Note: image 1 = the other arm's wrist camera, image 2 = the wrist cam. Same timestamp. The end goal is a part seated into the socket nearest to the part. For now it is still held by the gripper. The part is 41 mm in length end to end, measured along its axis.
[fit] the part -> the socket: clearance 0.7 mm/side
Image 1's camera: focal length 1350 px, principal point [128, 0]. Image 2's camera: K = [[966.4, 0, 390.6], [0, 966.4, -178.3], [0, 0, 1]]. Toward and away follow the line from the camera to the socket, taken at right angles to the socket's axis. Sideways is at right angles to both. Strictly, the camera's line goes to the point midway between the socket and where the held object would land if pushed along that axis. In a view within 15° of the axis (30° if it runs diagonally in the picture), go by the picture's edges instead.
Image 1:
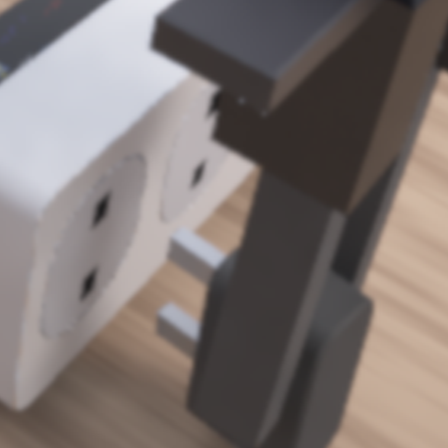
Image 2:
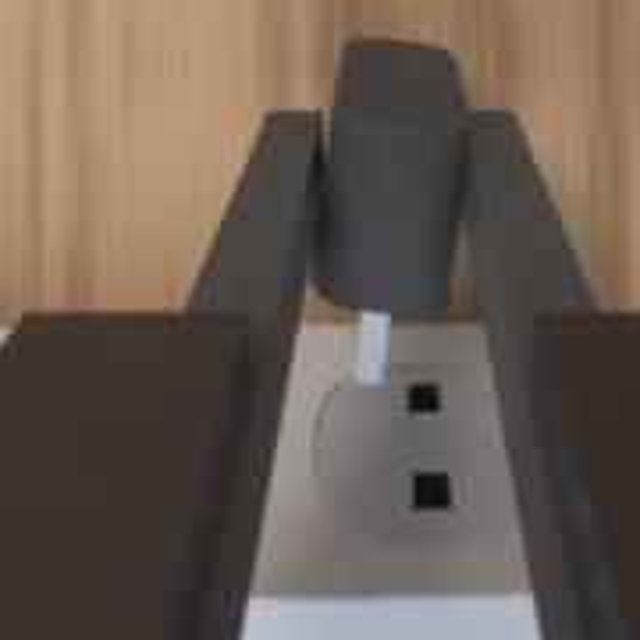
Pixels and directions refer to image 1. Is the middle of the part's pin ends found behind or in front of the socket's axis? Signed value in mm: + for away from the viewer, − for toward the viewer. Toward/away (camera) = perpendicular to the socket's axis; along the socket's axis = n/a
11
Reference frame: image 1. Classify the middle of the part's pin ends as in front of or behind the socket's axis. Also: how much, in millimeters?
behind, 11 mm
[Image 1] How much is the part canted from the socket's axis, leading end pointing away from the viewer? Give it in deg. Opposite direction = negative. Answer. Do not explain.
7
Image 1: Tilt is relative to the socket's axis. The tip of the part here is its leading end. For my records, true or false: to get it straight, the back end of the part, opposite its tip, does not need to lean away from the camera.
False
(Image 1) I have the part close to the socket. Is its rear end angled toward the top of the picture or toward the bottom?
Bottom
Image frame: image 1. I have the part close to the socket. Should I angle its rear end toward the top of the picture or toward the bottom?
Top
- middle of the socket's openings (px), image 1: [94, 247]
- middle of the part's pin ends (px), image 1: [166, 279]
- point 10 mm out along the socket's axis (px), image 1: [135, 273]
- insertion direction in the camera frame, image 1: [-0.81, -0.43, 0.39]
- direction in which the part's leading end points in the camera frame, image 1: [-0.75, -0.44, 0.50]
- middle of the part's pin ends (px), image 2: [369, 329]
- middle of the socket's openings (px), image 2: [427, 440]
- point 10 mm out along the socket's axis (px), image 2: [427, 375]
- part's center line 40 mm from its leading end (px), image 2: [400, 84]
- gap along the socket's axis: 13 mm
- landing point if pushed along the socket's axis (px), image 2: [369, 411]
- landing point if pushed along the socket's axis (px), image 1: [115, 248]
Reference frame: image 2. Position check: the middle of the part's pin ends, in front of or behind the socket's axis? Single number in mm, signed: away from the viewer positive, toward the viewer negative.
7
